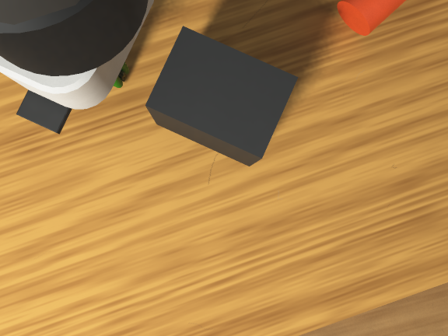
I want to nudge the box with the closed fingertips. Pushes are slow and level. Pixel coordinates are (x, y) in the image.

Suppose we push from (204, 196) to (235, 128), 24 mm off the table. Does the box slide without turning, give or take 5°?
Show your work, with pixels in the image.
In the image, it goes mostly up.
The center of mass is at (219, 103). Projected to the push's height, it's at (218, 107).
The push's line passes right of the center of mass.
Pushing up, right of the center of mass, turns it counterclockwise.
Answer: No
